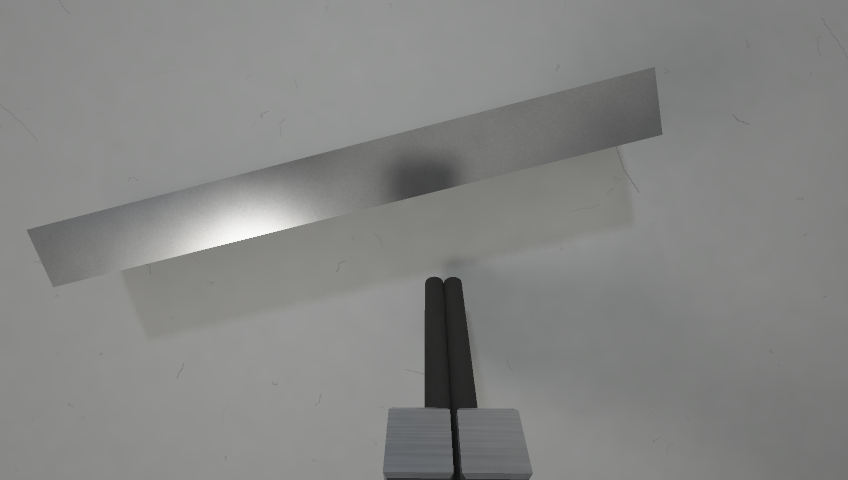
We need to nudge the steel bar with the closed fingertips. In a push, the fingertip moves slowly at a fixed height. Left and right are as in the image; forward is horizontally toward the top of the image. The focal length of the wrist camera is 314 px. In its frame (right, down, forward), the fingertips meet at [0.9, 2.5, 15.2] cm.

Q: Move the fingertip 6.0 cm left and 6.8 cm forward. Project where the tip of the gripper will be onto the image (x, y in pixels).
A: [310, 145]

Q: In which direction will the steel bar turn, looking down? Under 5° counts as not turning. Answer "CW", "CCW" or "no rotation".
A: no rotation

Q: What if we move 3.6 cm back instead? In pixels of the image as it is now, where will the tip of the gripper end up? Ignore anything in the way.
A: [442, 360]
